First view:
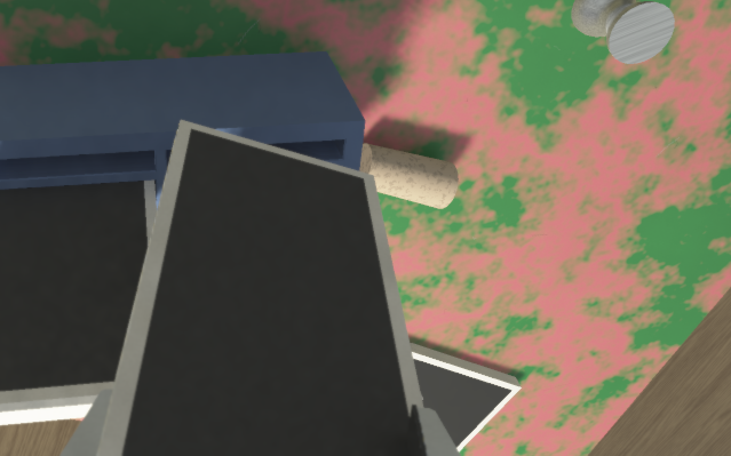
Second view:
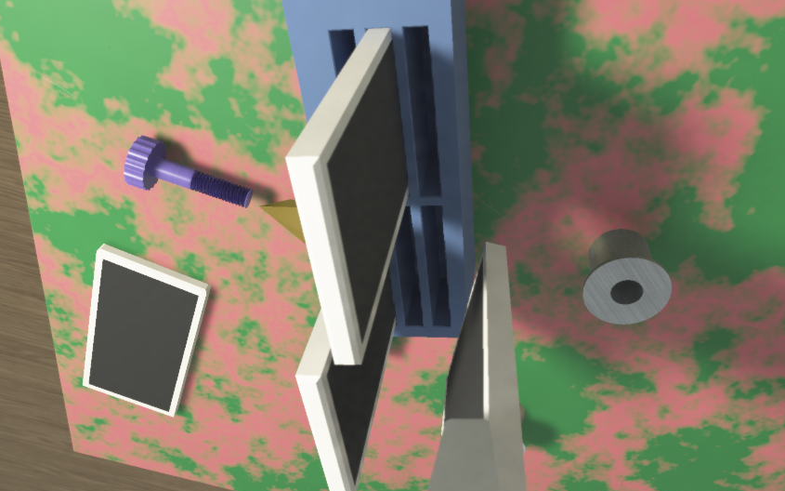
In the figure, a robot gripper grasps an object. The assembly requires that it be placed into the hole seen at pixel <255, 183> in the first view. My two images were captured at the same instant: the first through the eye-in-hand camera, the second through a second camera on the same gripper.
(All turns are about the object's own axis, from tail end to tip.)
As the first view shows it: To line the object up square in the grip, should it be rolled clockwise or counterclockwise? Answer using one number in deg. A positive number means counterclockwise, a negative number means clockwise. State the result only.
+16
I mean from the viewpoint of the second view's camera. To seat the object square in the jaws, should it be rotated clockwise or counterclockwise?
Counterclockwise
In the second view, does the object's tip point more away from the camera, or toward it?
Away
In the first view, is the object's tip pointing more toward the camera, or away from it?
Away
